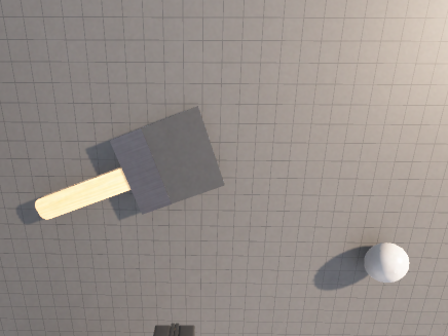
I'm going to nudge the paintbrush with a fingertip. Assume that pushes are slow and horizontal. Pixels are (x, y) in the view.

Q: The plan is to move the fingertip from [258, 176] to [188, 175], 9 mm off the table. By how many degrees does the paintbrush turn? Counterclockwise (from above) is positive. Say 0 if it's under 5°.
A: 0
